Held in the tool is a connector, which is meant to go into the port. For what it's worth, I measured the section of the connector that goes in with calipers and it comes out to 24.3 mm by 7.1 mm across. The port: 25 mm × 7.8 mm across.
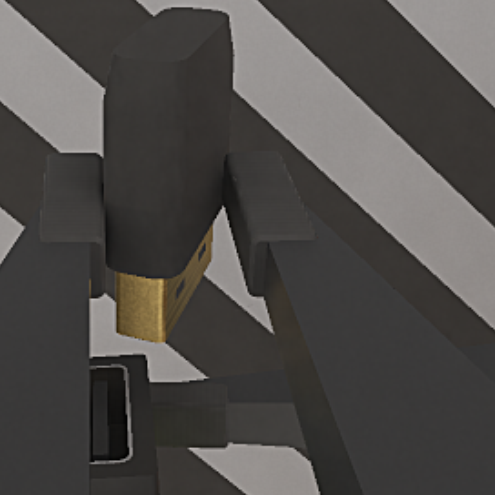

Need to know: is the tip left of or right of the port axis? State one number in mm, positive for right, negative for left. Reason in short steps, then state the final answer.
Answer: Tip at (166, 294), port at (99, 410)
Gap along the axis ≈ 15.9 mm
Pushed straight in, it lands at (172, 391)
Its miss has a component of 73.6 px right
Scale that way ≈ 6.8 px/mm
Offset = 73.6 / 6.8 = 10.8 mm
Answer: 10.8
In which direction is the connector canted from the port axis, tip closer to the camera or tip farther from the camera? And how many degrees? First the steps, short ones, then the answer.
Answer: If it were straight, the connector would be seen about 65° from end-on
It's seen about 58° from end-on
Its back end leans 65 - 58 = 7° closer to the camera, so its tip points farther from the camera
Answer: Farther, 7°
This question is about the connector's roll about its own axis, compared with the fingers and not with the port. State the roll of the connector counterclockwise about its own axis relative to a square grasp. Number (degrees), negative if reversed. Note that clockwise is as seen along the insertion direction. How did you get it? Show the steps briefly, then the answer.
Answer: Across its tip, its midline runs from (143, 289) to (190, 299)
Square in the fingers, that would run from (141, 294) to (191, 293)
So it's rolled about 22° clockwise
Answer: -22
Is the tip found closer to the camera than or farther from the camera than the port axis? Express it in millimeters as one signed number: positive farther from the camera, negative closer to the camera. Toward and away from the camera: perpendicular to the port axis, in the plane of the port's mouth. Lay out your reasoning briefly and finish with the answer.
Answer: Tip at (166, 294), port at (99, 410)
Gap along the axis ≈ 15.9 mm
Pushed straight in, it lands at (172, 391)
Its miss has a component of 14.5 px farther from the camera
Scale that way ≈ 3.63 px/mm
Offset = 14.5 / 3.63 = 4.0 mm
Answer: 4.0
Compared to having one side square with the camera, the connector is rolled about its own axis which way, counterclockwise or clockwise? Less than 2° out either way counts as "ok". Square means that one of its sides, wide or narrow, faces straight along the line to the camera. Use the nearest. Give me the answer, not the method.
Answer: Clockwise
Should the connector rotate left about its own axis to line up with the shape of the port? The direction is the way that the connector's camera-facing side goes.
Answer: No
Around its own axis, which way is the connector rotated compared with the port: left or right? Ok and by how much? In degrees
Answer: Left, 22°
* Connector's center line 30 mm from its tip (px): (172, 98)
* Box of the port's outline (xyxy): [70, 366, 129, 463]
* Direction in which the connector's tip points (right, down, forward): [0.01, 0.91, 0.42]
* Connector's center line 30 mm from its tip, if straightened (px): (154, 90)
